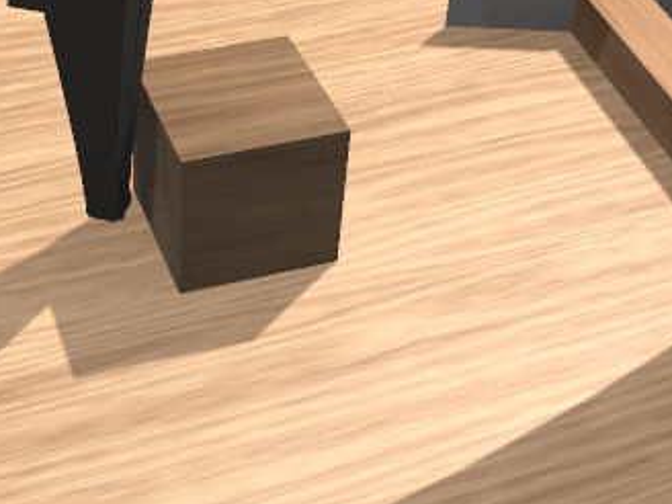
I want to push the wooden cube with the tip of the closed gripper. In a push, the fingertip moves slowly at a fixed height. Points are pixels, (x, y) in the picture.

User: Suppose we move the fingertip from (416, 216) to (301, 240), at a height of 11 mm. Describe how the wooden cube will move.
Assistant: It slides, and turns clockwise by about 25° (seen from above).
